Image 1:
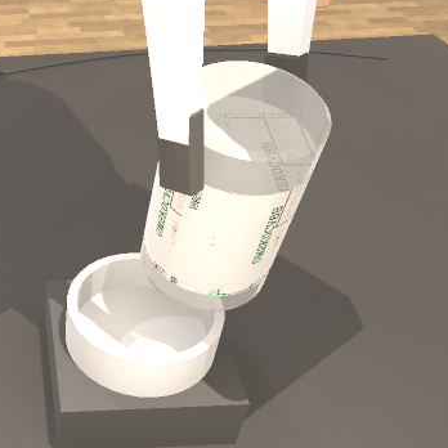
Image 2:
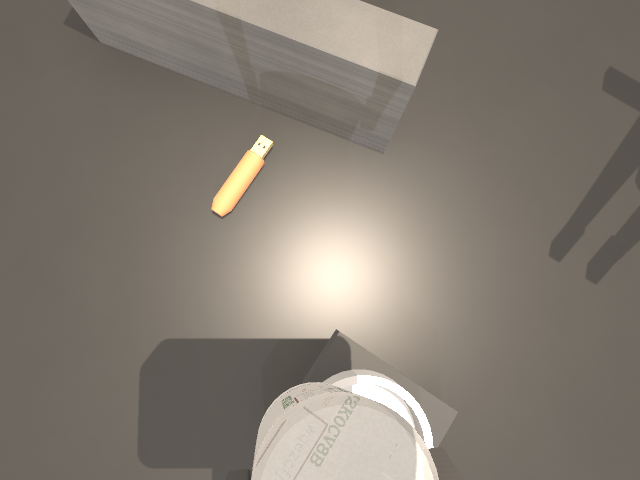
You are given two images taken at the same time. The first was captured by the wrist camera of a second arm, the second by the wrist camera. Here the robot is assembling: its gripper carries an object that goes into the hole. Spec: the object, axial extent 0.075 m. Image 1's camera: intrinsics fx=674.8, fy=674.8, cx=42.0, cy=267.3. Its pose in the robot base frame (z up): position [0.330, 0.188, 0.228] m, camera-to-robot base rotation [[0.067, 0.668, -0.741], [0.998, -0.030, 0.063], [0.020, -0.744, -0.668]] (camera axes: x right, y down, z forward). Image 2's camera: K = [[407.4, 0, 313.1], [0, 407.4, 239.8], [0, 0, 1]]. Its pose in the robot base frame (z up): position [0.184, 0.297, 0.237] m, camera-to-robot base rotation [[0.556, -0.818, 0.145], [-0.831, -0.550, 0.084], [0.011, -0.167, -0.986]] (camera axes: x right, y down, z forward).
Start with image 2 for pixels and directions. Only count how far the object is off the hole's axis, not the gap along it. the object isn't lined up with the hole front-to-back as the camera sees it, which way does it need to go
back, away from the camera

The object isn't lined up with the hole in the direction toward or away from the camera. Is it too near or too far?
Too near
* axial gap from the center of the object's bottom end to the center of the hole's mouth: 12.4 mm
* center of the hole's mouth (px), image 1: (145, 303)
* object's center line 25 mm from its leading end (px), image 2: (322, 456)
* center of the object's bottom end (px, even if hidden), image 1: (201, 263)
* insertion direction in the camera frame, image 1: [-0.02, 0.74, 0.67]

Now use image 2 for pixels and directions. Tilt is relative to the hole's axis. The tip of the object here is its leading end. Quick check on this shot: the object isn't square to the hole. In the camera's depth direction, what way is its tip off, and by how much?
Away from the camera, 5°

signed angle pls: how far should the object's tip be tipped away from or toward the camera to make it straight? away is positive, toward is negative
-5°
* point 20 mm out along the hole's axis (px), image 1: (151, 265)
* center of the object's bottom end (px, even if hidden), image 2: (314, 442)
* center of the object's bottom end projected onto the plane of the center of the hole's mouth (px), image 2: (314, 433)
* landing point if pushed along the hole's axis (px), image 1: (196, 287)
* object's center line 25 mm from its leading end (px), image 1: (215, 218)
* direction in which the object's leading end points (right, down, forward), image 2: [-0.11, 0.28, 0.95]

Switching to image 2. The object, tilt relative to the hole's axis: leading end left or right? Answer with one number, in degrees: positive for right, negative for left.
-7

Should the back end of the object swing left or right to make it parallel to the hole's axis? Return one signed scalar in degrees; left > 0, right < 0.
7
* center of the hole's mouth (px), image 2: (365, 446)

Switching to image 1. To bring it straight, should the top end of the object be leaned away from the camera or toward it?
Lean it 9 degrees away from the camera.

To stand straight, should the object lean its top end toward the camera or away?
away
